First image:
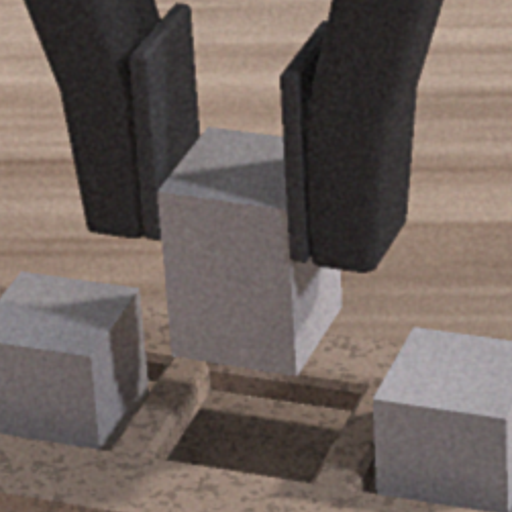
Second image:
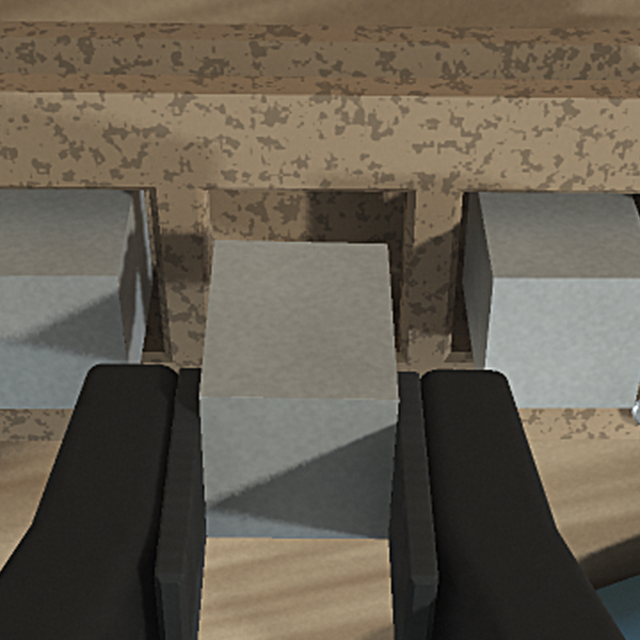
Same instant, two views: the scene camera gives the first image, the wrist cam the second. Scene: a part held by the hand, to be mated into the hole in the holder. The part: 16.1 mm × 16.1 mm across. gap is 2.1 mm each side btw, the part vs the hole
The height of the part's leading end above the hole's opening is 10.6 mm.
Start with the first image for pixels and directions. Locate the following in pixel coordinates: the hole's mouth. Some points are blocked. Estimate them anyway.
[257, 420]
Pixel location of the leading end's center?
[257, 331]
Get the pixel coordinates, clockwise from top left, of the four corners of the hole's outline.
[208, 364], [361, 387], [309, 479], [150, 453]
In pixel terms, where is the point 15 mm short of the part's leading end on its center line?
[250, 225]
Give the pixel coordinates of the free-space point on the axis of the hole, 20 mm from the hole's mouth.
[248, 280]
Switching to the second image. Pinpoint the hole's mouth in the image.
[307, 279]
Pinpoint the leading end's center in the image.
[300, 312]
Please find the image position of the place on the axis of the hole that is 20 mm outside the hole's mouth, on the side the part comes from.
[307, 401]
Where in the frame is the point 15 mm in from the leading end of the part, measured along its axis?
[299, 411]
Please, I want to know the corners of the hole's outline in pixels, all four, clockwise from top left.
[204, 194], [407, 196], [400, 356], [216, 356]
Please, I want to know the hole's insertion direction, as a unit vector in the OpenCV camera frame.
[-0.04, -0.67, 0.74]
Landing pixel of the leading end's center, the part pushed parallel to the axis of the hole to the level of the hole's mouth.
[301, 251]
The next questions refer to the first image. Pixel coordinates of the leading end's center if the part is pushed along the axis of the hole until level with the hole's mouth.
[262, 404]
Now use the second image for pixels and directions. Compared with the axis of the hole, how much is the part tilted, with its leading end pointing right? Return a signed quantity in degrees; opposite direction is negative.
0
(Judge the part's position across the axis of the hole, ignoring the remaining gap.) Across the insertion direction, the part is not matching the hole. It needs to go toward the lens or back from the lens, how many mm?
Back from the lens, 3.5 mm.
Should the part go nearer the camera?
No
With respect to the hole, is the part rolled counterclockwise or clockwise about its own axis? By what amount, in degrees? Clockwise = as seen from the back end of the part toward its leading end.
1 deg clockwise
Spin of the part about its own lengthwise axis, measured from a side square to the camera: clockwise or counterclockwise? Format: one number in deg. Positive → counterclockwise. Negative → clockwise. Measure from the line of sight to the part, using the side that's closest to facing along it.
0
